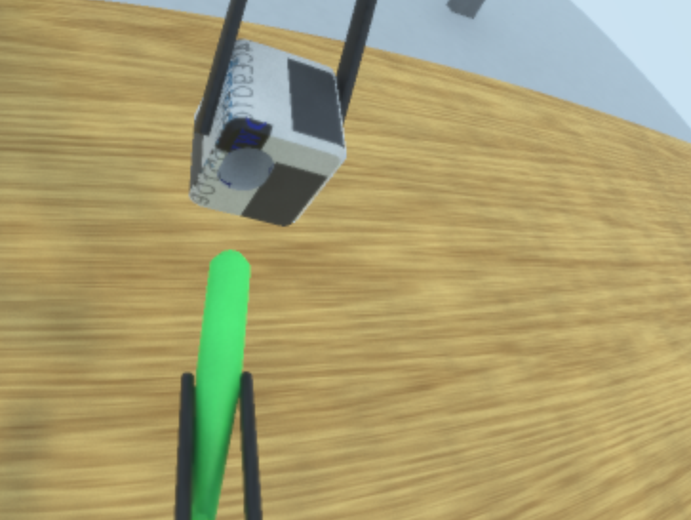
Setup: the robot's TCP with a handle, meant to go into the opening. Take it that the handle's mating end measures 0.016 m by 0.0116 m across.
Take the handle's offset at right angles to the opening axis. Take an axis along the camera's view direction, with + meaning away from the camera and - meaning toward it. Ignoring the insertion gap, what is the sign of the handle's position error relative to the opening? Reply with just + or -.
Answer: +
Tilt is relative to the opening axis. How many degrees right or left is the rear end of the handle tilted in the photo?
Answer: 4° left.
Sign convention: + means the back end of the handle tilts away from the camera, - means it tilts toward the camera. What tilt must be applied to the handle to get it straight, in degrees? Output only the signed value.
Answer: +4
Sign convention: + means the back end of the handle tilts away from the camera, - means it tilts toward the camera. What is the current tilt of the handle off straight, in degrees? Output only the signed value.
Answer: -4
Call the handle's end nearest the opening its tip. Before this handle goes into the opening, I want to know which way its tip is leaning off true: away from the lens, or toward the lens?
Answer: Away from the lens
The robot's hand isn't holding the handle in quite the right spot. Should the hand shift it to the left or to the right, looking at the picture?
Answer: It should shift it to the right.
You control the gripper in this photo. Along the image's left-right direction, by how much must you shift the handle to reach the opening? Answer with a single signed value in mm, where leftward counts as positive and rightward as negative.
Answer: -4 mm
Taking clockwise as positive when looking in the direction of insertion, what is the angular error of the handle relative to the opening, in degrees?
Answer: -20°
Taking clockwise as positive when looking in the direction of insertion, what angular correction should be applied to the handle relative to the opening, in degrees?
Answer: 20°
